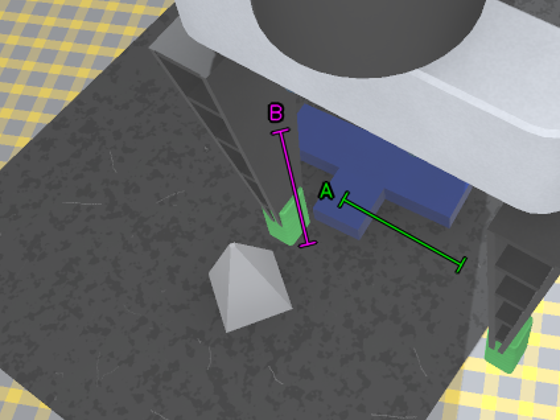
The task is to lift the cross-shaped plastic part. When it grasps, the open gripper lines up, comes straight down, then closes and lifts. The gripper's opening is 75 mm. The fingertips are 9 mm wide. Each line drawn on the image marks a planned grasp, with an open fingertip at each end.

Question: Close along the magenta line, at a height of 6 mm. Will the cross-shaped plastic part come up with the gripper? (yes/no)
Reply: no
